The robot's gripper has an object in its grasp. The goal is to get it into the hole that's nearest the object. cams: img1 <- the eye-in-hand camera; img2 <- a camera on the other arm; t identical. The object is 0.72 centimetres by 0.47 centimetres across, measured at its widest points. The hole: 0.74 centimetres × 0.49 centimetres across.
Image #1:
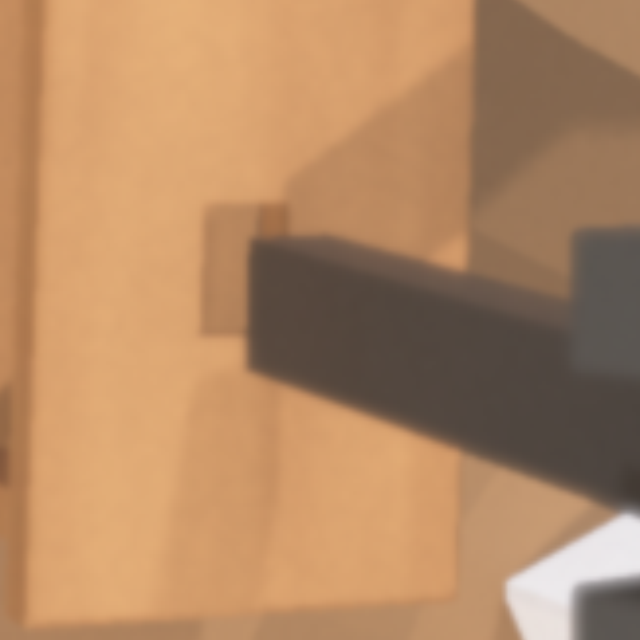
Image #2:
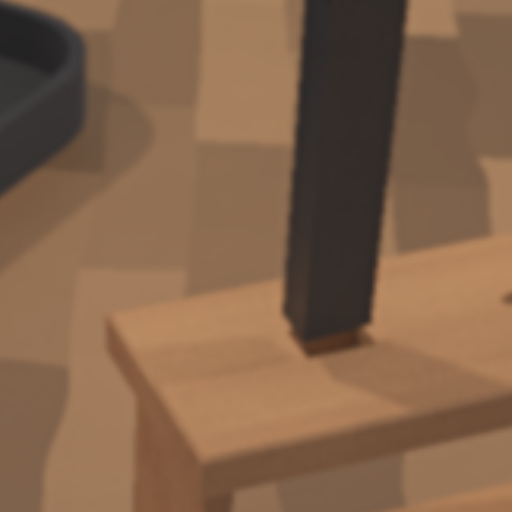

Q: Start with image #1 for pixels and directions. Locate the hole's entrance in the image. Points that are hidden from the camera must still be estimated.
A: (244, 269)
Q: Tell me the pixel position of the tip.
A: (285, 301)
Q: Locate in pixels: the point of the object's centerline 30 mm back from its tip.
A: (558, 389)
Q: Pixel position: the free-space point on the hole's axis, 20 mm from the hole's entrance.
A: (380, 299)
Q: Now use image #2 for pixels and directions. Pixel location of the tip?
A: (326, 321)
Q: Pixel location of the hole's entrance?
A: (331, 337)
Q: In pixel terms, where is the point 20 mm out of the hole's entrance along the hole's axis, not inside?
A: (351, 154)
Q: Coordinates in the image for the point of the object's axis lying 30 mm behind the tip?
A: (351, 46)
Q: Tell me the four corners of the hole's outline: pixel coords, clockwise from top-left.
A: (286, 331), (355, 316), (377, 344), (307, 359)
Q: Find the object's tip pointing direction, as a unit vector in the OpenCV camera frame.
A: [0.04, 0.71, 0.70]
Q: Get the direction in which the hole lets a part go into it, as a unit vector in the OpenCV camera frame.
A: [0.01, 0.77, 0.63]
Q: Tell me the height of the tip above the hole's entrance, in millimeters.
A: 3.0 mm
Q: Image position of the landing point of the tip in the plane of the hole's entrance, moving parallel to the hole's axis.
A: (323, 347)
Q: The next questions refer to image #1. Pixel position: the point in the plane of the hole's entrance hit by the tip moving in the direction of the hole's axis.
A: (265, 296)
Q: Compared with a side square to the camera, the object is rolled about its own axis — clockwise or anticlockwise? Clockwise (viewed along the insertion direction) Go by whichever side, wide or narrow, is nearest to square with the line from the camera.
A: Anticlockwise
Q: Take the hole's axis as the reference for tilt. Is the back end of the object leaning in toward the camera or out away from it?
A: away
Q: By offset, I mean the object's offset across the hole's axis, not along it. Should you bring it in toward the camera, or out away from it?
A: In toward the camera
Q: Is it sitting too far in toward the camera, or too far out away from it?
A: Too far out away from it
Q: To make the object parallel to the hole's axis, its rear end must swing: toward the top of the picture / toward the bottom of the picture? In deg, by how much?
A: Up, 2°
